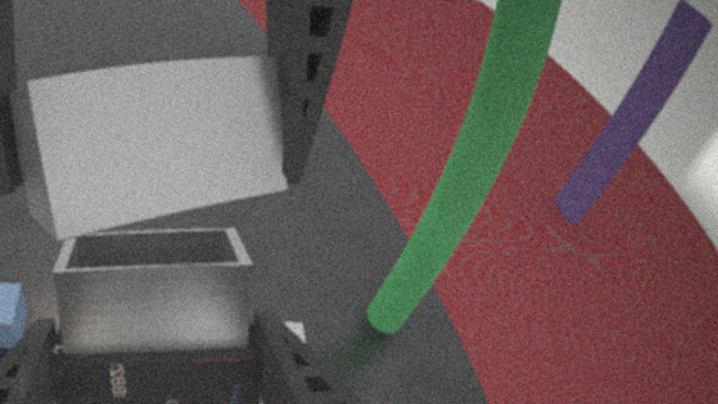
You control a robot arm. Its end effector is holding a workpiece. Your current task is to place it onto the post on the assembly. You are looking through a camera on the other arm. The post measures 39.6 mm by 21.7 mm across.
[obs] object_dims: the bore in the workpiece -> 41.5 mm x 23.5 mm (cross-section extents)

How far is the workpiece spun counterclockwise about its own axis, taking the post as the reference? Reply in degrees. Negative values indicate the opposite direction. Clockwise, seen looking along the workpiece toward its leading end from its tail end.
+22
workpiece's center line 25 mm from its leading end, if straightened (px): (148, 77)
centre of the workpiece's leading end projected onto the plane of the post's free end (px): (155, 251)
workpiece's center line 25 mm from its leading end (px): (135, 79)
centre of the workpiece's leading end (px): (153, 201)
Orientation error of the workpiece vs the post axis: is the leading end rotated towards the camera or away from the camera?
towards
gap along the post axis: 11.1 mm
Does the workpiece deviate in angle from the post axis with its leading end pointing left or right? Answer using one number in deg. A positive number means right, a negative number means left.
+6
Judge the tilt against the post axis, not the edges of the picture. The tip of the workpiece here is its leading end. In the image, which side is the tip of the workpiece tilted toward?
Right
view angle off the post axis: 68°
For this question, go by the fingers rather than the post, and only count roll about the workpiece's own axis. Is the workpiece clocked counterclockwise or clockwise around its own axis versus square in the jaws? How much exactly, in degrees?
counterclockwise, 22°
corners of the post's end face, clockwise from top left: (67, 234), (234, 228), (252, 264), (52, 272)
